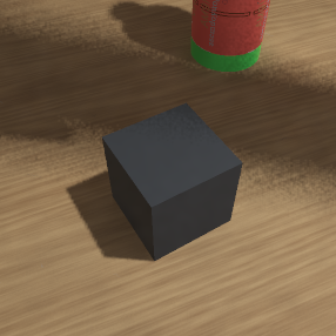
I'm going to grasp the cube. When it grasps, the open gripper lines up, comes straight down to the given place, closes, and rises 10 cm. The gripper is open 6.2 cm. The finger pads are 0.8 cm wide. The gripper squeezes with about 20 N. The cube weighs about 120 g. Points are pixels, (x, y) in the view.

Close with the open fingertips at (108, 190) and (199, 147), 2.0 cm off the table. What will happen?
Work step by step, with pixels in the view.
Way in: clear.
The fingers overlap it by 3.1 cm from their tips.
Width at the pads: 5.1 cm
Once gripped, the pads press on it head-on.
Weight: about 120 g
Center of mass: (170, 181), 1.7 cm horizontally from the middle of where it's gripped
The pads can hold that.
Answer: It's held firmly, and lifts cleanly.
